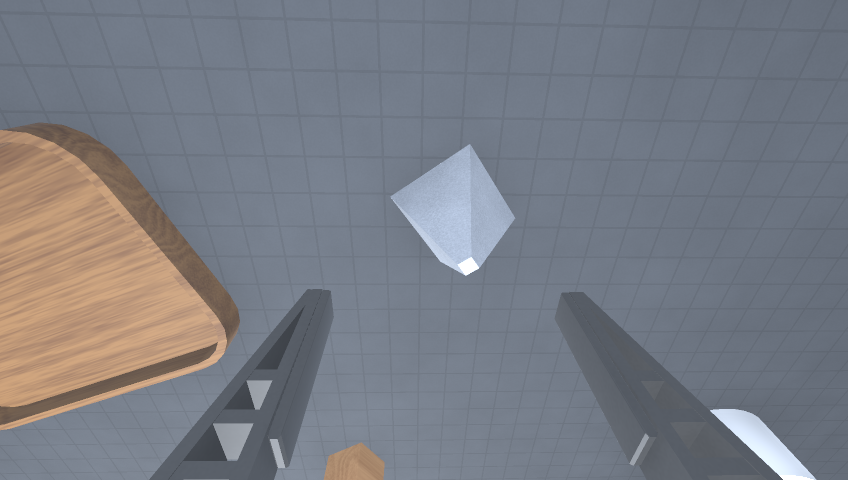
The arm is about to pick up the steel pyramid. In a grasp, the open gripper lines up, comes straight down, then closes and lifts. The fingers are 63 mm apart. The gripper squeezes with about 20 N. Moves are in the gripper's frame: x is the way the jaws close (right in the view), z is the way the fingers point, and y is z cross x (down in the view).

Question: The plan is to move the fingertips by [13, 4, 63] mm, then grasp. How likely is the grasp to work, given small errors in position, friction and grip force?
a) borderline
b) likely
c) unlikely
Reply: c

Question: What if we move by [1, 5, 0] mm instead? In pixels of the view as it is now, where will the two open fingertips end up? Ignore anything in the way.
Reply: [337, 317] and [556, 318]

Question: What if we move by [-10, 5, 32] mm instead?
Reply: [322, 257] and [495, 260]
